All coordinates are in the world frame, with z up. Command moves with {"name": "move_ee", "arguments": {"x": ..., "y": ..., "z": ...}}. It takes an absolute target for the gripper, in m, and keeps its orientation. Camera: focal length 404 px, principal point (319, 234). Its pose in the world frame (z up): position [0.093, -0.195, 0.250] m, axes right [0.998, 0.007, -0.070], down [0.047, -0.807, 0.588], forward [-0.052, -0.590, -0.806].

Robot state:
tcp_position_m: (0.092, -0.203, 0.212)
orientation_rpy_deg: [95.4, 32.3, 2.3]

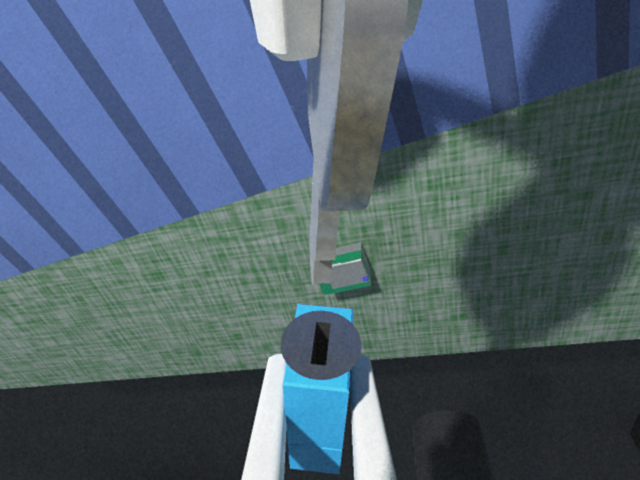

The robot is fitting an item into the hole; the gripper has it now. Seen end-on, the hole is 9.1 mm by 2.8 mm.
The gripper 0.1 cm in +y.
{"name": "move_ee", "arguments": {"x": 0.092, "y": -0.202, "z": 0.212}}
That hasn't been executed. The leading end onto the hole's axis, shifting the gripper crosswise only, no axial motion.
{"name": "move_ee", "arguments": {"x": 0.092, "y": -0.203, "z": 0.211}}
